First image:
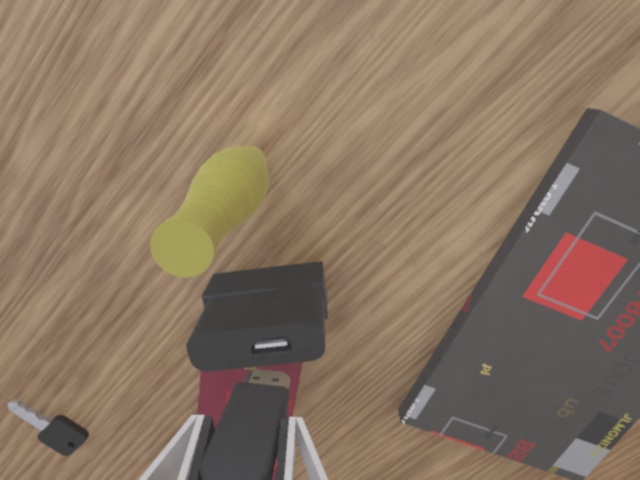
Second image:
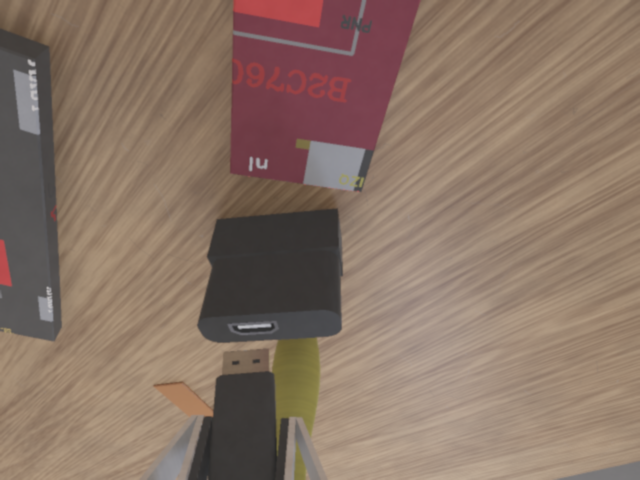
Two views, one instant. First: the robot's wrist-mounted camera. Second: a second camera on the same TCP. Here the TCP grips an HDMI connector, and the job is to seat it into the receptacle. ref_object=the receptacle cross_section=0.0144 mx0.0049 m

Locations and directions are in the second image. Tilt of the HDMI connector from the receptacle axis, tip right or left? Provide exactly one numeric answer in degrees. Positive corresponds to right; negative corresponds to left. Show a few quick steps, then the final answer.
Tip at (246, 353)
30 mm back along its center line: (244, 454)
If it were straight, that would be at (231, 455)
The difference has a component of 12.4 px right
At about 3.82 px/mm, that's 12.4 / 3.82 = 3.2 mm
Its rear end leans asin(3.2 / 30) = 6° that way, so its tip points left
So: -6
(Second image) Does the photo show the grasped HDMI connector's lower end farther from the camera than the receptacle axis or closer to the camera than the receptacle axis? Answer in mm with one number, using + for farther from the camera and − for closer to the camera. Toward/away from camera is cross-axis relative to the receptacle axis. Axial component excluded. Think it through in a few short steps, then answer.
The second image: tip at (246, 353), receptacle at (254, 328)
The first image: tip at (269, 375), receptacle at (270, 346)
Let g be the gap along the axis, d the offset away from the second image's camera, and s the offset to the right in the second image
s ≈ -1.2 mm
In the second image it looks 7.9 mm out along the axis: 0.85 g + 0.53 d = 7.9
In the first image it looks 9.2 mm out along the axis: 0.59 g - 0.8 d = 9.2
Solving: g = 11.3 mm, d = -3.2 mm
So: -3.2
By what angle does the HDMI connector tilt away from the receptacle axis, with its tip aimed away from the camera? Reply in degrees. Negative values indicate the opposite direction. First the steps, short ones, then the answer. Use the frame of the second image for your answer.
If it were straight, the HDMI connector would be seen about 61° from end-on
It's seen about 59° from end-on
Its rear end leans 61 - 59 = 2° closer to the camera, so its tip points farther from the camera
So: +2
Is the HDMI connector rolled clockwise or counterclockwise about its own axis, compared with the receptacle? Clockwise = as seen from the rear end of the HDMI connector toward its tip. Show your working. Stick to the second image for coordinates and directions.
Across its tip, its midline runs from (224, 355) to (269, 351)
Matched to the receptacle, that would run from (225, 356) to (268, 349)
So it's rolled about 9° clockwise
So: Clockwise
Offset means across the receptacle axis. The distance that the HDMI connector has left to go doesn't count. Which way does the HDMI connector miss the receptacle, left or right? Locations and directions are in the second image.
left
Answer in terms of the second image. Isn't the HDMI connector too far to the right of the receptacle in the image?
No
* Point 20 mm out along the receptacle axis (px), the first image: (263, 386)
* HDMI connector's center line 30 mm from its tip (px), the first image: (243, 452)
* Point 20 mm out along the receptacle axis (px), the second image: (246, 384)
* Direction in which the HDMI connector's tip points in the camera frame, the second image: [-0.10, -0.70, 0.71]
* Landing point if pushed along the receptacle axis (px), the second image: (251, 322)
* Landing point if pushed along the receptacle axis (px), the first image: (272, 354)
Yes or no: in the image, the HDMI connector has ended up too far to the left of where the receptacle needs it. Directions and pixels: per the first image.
No
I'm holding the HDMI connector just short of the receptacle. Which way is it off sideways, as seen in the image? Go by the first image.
Right.
